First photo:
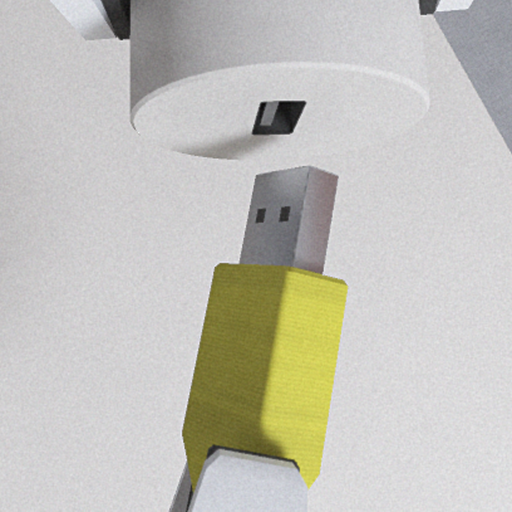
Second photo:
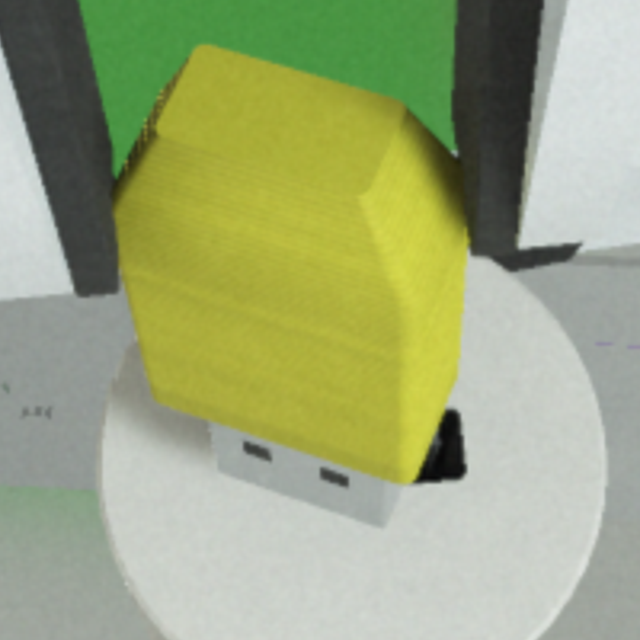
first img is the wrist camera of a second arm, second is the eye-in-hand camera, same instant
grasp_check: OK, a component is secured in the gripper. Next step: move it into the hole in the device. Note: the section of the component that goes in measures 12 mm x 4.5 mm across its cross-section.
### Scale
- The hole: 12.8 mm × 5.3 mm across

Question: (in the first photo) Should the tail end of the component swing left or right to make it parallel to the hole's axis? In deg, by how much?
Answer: right, 13 deg
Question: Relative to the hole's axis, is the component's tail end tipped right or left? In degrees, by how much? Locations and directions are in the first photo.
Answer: left, 13 deg
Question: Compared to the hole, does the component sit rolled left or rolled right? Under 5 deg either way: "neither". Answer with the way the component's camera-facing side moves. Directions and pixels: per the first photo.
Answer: right
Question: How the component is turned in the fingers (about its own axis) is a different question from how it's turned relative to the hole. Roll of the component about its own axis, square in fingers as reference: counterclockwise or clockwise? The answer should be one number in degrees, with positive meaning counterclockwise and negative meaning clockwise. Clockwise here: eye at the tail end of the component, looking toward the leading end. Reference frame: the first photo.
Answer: -27
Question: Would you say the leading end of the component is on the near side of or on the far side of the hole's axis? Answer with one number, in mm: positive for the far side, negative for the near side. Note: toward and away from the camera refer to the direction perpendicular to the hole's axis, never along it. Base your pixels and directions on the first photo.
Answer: 4.9
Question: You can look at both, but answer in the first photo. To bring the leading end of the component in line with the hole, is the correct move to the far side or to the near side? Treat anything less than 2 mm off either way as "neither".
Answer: near side
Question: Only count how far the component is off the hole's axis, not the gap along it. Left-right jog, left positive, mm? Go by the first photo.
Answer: 1.8 mm
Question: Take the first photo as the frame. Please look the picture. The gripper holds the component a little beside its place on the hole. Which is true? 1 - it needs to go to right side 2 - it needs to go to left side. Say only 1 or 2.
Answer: 2
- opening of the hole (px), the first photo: (277, 119)
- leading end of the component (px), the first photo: (295, 174)
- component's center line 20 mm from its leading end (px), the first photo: (266, 339)
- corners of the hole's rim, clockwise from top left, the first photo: (260, 101), (307, 100), (292, 134), (250, 135)
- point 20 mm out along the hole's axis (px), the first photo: (286, 290)
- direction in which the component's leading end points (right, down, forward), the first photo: [0.18, -0.95, 0.24]
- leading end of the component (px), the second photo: (312, 473)
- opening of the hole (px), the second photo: (372, 451)
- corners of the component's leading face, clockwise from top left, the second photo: (242, 417), (409, 473), (385, 531), (216, 473)
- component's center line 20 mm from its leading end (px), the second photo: (298, 318)
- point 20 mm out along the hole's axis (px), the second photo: (392, 369)
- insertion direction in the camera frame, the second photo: [0.02, 0.18, 0.98]
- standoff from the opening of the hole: 5.6 mm
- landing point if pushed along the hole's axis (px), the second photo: (310, 492)
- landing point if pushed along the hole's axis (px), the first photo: (293, 130)
